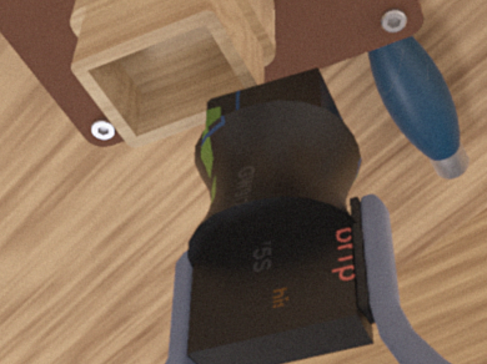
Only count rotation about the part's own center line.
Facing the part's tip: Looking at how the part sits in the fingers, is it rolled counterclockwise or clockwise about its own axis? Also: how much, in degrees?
counterclockwise, 4.0 degrees
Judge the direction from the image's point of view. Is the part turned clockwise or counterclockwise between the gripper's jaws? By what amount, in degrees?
clockwise, 4.0 degrees
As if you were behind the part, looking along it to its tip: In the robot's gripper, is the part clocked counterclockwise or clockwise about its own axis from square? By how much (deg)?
clockwise, 4.0 degrees
